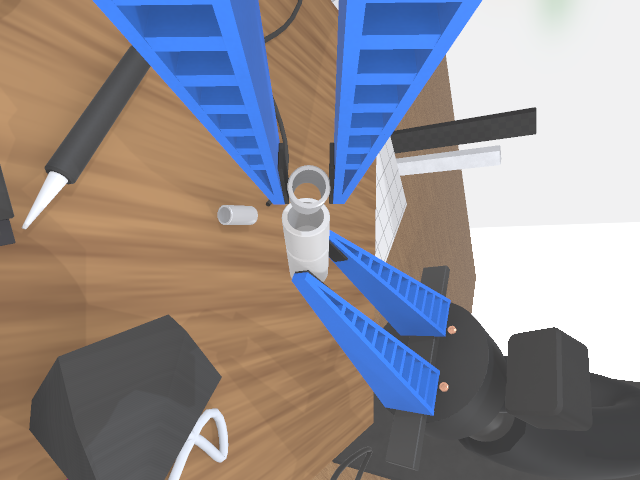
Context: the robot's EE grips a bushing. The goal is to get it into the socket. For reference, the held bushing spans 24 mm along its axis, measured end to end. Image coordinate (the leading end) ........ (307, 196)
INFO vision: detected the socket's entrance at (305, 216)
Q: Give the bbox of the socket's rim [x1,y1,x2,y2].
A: [287, 201, 324, 231]
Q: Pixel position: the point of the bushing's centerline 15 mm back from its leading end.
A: (308, 190)
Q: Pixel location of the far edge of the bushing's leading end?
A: (306, 178)
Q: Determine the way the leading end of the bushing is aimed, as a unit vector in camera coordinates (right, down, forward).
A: [-0.06, -0.01, 1.00]
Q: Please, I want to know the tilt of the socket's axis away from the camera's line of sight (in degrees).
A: 36
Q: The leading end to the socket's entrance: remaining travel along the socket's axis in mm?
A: 13.2 mm
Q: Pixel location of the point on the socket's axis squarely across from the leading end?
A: (304, 193)
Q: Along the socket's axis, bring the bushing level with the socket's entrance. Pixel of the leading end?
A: (308, 218)
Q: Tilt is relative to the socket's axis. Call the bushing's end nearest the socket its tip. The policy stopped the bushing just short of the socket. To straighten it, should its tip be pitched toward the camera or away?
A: Its tip should be pitched toward the camera.
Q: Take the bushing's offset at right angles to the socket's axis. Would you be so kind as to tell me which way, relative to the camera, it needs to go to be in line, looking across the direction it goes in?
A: Away from the camera
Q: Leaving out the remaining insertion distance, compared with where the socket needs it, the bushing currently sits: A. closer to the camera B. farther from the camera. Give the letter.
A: A
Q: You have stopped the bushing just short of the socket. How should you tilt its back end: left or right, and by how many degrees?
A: Left, 2°
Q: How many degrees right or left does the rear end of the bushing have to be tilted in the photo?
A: 2° left.
